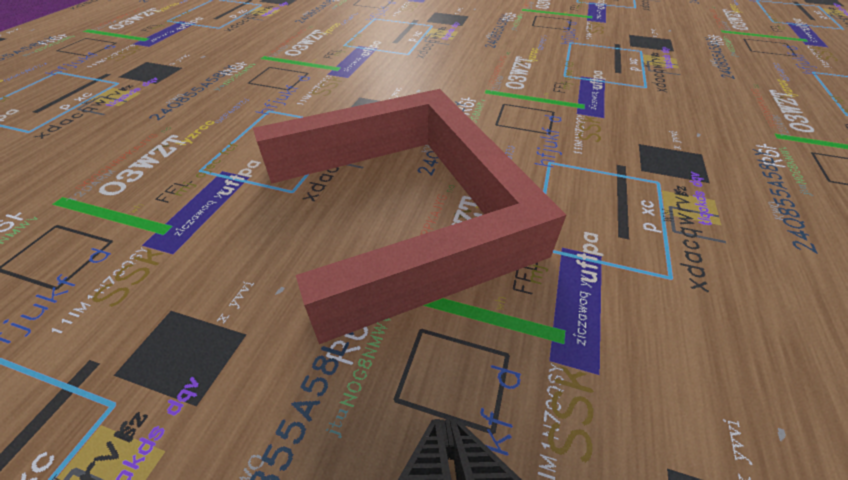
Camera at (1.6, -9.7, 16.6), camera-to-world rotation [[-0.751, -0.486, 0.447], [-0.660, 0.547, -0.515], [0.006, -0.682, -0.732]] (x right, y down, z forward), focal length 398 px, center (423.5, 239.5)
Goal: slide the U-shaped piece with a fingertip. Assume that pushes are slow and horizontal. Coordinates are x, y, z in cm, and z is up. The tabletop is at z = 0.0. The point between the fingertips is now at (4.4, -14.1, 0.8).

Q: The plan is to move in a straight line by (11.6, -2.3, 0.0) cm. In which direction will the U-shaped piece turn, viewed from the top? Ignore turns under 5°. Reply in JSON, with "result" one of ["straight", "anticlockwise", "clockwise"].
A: {"result": "clockwise"}
